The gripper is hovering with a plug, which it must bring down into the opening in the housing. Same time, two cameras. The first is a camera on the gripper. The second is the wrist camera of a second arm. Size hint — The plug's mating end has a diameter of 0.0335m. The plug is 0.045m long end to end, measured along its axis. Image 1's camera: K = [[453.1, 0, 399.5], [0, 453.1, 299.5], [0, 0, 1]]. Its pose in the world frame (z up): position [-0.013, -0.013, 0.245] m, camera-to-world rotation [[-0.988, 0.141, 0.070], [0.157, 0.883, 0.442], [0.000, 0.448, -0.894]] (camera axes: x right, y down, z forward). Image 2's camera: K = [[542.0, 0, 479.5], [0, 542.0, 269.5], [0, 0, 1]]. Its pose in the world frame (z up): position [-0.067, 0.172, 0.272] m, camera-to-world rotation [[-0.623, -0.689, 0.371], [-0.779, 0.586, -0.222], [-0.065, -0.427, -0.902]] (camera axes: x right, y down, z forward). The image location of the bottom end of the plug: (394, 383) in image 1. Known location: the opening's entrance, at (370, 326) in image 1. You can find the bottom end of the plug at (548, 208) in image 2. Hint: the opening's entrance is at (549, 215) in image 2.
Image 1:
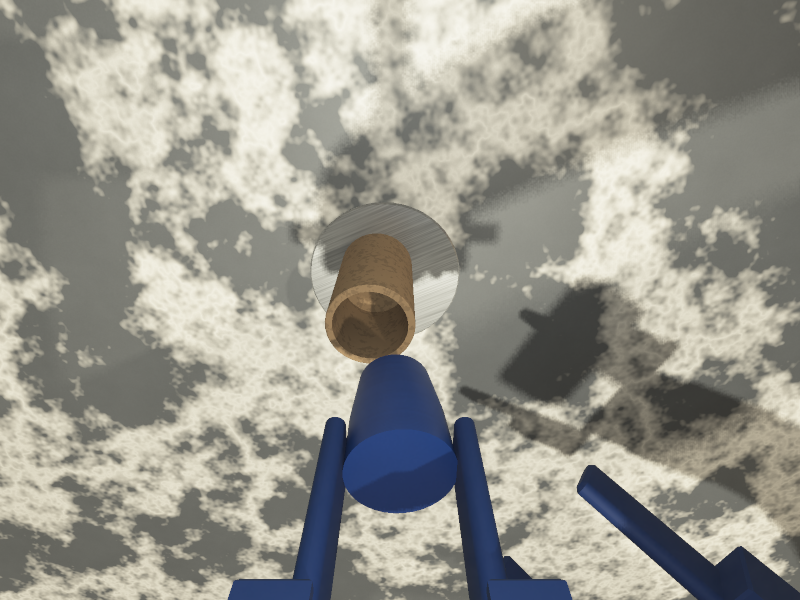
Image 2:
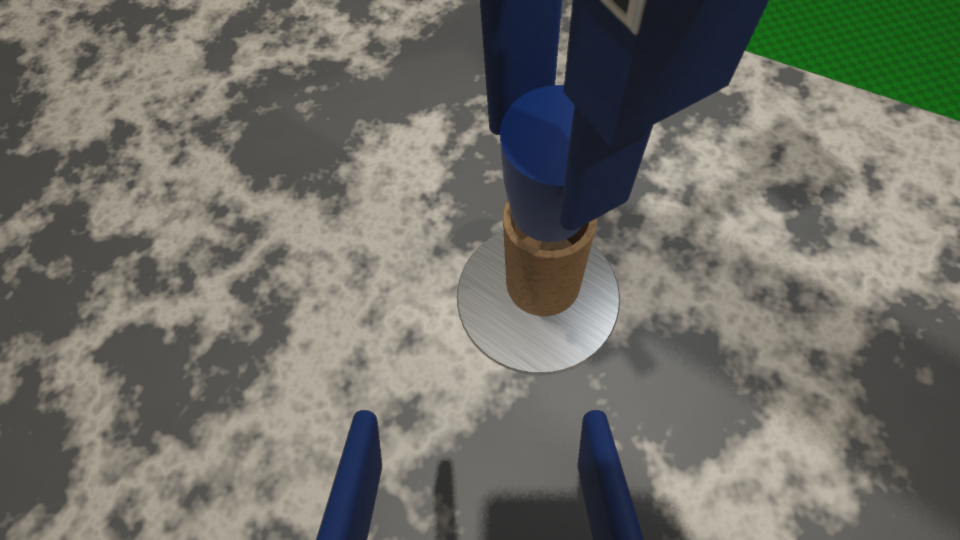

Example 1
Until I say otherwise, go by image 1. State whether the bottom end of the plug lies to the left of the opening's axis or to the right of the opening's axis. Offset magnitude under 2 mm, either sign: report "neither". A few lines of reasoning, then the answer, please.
Leading end at (394, 383), opening at (370, 326)
Gap along the axis ≈ 29.2 mm
Pushed straight in, it lands at (395, 344)
Its miss has a component of 26.2 px to the right
Scale that way ≈ 2.24 px/mm
Offset = 26.2 / 2.24 = 11.7 mm
So: Right
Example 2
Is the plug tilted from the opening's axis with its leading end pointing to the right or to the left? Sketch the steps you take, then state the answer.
Leading end at (394, 383)
30 mm back along its center line: (398, 439)
If it were straight, that would be at (393, 439)
The difference has a component of 4.8 px to the right
At about 2.99 px/mm, that's 4.8 / 2.99 = 1.6 mm
Its back end leans asin(1.6 / 30) = 3° that way, so its leading end points to the left
So: Left
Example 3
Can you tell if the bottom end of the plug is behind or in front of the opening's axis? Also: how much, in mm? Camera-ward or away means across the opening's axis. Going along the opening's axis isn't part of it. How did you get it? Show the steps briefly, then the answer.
Image 1: leading end at (394, 383), opening at (370, 326)
Image 2: leading end at (548, 208), opening at (549, 215)
Let g be the gap along the axis, d the offset away from image 1's camera, and s the offset to the right in image 1
s ≈ 11.7 mm
In image 1 it looks 21.4 mm out along the axis: 0.5 g + 0.86 d - 0.05 s = 21.4
In image 2 it looks 2.8 mm out along the axis: 0.52 g - 0.47 d - 0.71 s = 2.8
Solving: g = 29.1 mm, d = 8.6 mm
So: Behind, 8.6 mm
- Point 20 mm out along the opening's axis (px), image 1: (367, 351)
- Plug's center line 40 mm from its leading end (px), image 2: (559, 142)
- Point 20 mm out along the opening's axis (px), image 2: (552, 189)
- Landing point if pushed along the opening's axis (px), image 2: (545, 245)
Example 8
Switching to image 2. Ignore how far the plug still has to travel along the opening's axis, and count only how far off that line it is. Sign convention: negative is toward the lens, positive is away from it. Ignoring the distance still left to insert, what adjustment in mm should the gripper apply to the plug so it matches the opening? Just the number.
14.4
